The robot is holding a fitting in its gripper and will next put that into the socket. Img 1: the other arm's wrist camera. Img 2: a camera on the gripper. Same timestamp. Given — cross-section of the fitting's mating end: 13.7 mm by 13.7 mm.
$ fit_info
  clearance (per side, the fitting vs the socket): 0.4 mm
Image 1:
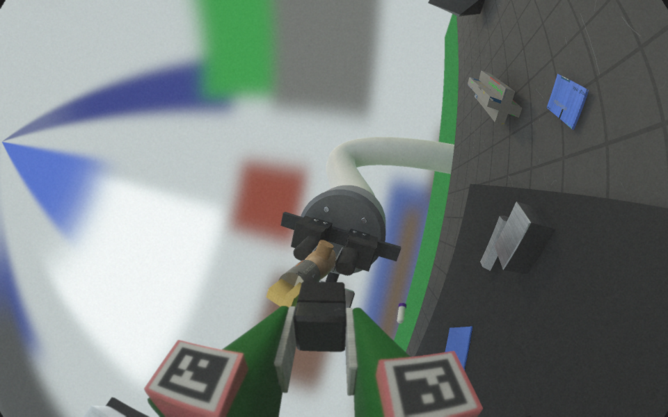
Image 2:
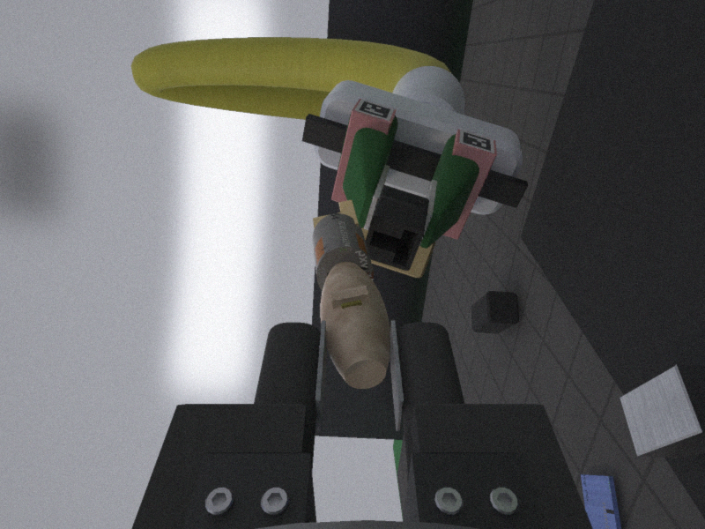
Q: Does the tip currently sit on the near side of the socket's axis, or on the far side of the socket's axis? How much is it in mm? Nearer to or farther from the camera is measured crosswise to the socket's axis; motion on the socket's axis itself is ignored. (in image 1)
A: far side, 9.1 mm
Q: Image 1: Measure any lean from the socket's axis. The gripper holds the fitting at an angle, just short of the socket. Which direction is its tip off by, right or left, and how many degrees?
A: Left, 20 degrees
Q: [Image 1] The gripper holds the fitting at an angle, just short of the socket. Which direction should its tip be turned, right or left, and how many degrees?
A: Right, 20 degrees
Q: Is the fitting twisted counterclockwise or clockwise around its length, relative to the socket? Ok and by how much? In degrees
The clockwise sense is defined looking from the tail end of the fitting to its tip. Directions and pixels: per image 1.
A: counterclockwise, 21°
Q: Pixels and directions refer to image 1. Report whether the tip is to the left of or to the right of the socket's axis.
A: left
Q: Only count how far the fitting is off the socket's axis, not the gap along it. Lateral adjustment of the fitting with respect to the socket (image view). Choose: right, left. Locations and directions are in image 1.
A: Right
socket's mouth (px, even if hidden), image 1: (323, 299)
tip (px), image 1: (278, 300)
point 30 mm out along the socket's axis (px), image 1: (325, 267)
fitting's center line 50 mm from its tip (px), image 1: (320, 263)
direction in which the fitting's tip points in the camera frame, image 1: [-0.34, 0.16, -0.93]
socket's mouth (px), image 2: (391, 244)
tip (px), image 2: (334, 220)
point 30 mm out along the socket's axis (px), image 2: (377, 299)
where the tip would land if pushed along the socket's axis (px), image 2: (336, 215)
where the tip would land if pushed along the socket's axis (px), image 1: (276, 304)
